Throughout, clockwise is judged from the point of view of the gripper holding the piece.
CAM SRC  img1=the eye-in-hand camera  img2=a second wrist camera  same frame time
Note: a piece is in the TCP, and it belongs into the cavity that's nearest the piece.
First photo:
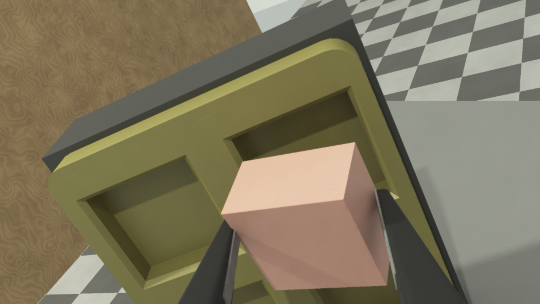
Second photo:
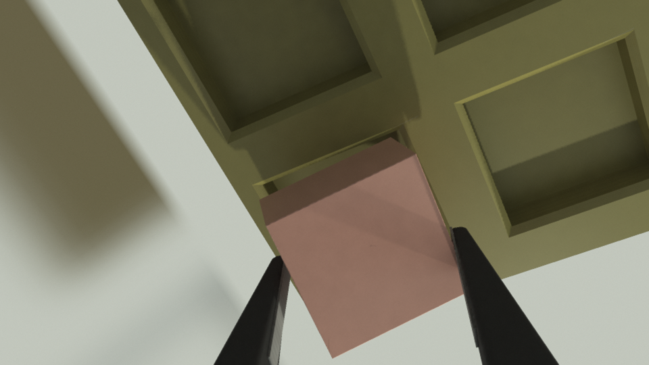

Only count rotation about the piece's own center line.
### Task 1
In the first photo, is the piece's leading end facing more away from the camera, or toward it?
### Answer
away
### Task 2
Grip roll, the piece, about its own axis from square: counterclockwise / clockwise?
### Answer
counterclockwise
